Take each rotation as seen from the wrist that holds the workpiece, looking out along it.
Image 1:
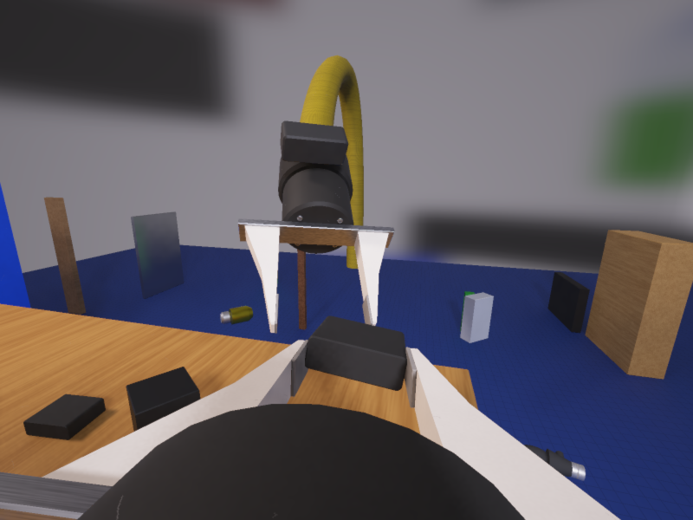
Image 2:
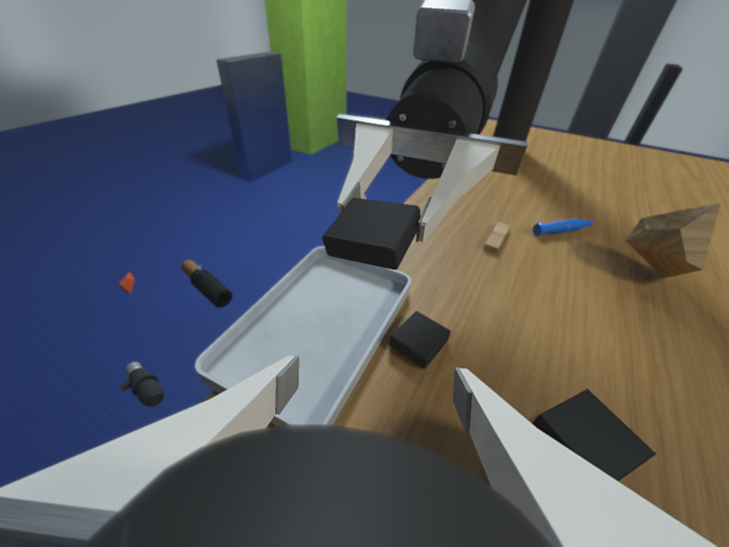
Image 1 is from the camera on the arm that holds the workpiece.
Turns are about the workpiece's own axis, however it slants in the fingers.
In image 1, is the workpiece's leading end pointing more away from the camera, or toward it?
away
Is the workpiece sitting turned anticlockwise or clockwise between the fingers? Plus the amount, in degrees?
clockwise, 8.3 degrees
